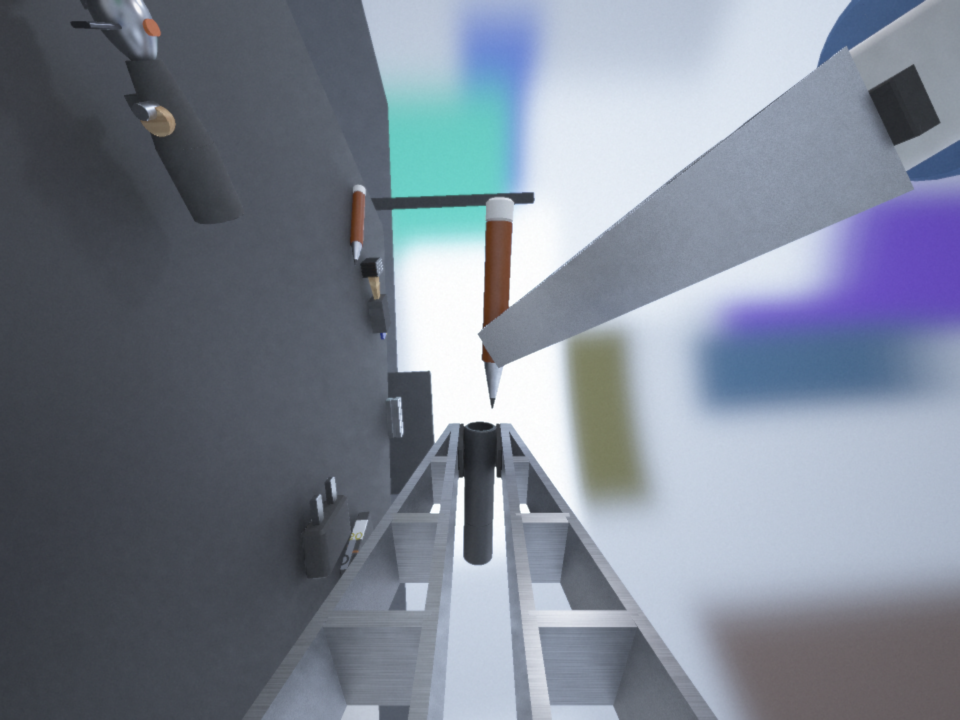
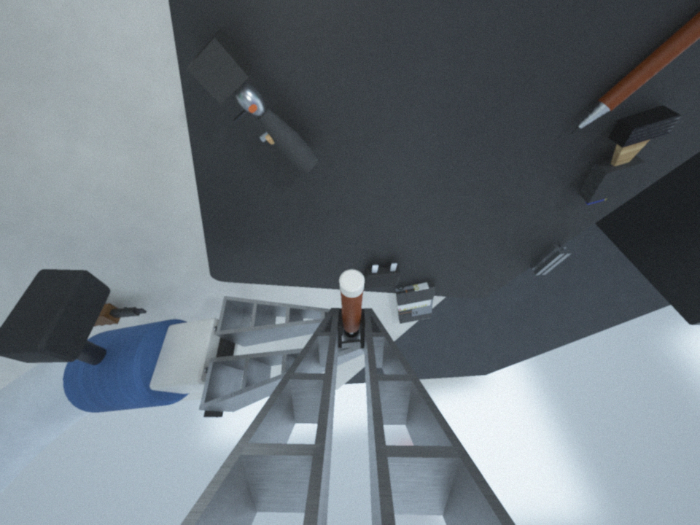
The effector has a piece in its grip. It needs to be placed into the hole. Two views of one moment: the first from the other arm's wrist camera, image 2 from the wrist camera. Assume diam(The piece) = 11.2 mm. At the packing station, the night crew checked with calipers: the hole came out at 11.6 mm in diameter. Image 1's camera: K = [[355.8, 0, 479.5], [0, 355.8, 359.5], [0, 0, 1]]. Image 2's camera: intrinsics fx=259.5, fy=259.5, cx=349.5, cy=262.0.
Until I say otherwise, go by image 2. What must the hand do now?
Shift the piece 5 mm away from the camera. Then slide it straight in.
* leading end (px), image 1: [492, 409]
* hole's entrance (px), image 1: [480, 426]
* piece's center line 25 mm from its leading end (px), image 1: [494, 352]
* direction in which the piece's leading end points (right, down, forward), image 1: [-0.03, 0.99, 0.16]
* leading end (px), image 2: [351, 333]
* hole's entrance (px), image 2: [351, 330]
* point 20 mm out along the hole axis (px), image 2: [351, 321]
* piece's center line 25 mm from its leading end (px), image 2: [351, 322]
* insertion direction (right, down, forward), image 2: [0.00, 0.53, 0.85]
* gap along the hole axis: 8 mm
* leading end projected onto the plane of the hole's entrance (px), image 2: [351, 336]
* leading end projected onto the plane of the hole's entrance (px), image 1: [491, 426]
